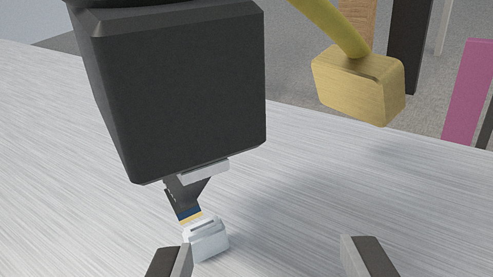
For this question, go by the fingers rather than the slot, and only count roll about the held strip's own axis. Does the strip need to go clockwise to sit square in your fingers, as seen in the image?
No

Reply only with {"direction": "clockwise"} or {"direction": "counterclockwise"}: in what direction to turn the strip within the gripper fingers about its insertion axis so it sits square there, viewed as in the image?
{"direction": "counterclockwise"}

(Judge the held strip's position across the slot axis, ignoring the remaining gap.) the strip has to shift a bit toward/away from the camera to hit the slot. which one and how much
away, 1.4 mm

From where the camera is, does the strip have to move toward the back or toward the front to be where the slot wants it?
back

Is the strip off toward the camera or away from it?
toward

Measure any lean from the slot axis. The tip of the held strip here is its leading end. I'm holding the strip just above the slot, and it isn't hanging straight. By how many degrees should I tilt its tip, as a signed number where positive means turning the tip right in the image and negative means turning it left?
-5°

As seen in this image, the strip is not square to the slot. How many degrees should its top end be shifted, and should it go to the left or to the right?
5 degrees, to the right

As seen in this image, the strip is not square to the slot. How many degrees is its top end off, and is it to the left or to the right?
5 degrees, to the left

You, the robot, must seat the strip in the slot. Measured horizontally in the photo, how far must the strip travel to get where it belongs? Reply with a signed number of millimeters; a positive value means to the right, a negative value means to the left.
+5.1 mm

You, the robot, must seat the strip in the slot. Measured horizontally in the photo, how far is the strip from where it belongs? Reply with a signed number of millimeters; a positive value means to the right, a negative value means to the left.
-5.1 mm
